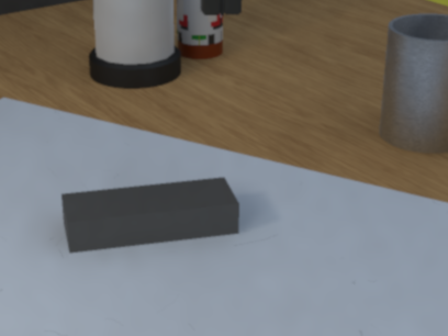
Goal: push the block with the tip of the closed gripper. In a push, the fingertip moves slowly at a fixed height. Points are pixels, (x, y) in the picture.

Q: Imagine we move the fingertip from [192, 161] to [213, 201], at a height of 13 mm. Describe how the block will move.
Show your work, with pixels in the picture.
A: In the picture, it goes mostly down.
The center of mass is at [149, 213].
The push's line passes right of the center of mass.
Pushing down, right of the center of mass, turns it clockwise.
Answer: It slides, and turns clockwise by about 20° (seen from above).
